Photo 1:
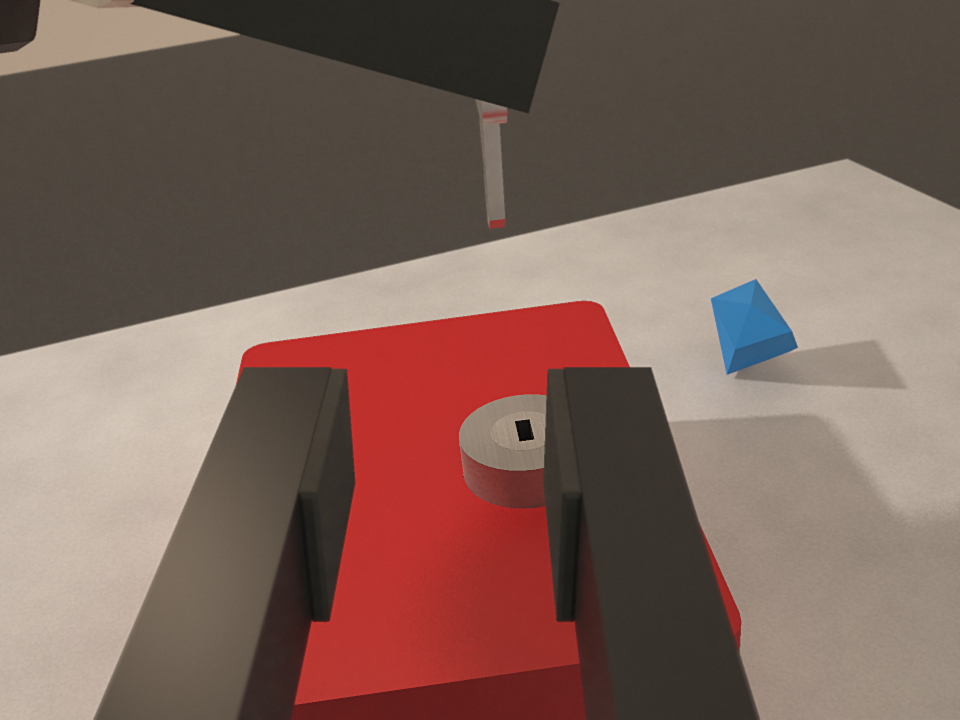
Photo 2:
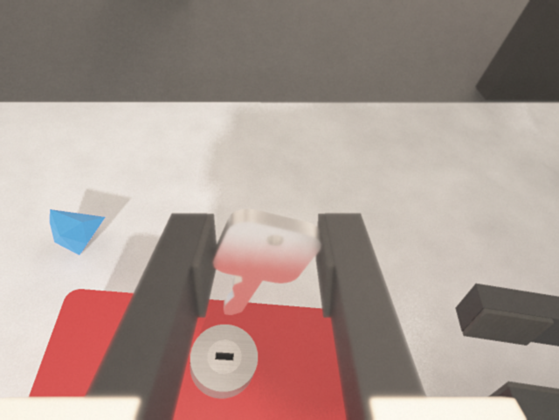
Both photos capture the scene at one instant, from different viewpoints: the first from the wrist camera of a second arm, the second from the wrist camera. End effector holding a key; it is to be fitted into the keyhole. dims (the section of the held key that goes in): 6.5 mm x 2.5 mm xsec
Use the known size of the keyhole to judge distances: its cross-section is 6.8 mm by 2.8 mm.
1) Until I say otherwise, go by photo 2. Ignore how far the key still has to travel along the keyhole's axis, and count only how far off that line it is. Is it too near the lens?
Yes

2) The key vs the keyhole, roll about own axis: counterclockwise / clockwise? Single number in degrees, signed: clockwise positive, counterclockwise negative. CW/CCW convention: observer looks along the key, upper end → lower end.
0.0

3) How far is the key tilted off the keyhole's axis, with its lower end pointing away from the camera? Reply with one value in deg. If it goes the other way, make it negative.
-1.9

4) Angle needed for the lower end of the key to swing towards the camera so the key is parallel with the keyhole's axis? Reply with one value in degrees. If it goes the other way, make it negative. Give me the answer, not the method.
-1.9

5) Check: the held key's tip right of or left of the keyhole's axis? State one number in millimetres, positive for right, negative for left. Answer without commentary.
-1.8
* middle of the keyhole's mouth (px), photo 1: [524, 430]
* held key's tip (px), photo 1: [496, 224]
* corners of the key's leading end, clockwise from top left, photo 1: [487, 222], [502, 220], [504, 226], [489, 228]
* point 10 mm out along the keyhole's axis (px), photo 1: [520, 384]
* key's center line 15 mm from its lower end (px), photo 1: [490, 143]
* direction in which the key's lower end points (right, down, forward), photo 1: [0.07, 0.75, 0.65]
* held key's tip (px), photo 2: [228, 310]
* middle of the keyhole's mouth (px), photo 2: [224, 356]
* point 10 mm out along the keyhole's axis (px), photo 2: [226, 346]
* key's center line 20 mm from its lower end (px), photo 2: [249, 276]
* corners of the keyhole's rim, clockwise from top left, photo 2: [215, 351], [234, 353], [233, 360], [214, 359]
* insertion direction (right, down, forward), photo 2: [-0.18, 0.63, 0.76]
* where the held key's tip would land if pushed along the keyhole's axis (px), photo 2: [218, 359]
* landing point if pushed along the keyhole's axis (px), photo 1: [515, 425]
